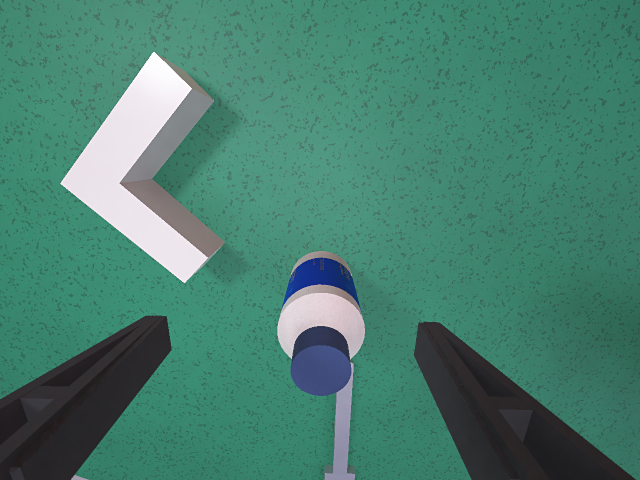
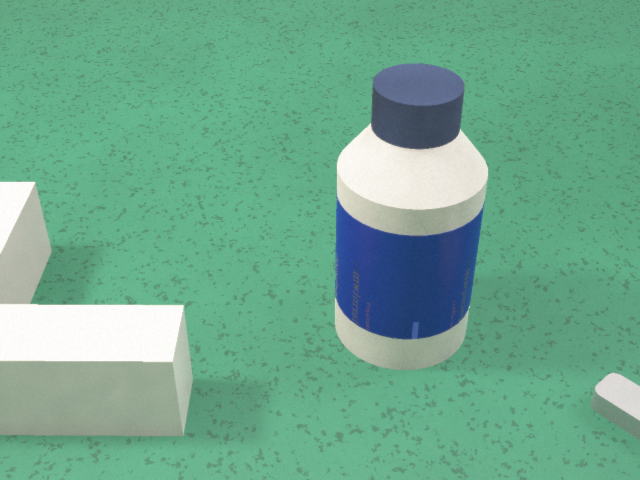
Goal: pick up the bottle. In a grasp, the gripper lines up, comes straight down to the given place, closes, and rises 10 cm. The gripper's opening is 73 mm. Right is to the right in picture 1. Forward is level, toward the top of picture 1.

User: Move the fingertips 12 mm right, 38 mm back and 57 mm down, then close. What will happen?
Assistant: It's held firmly, and lifts cleanly.
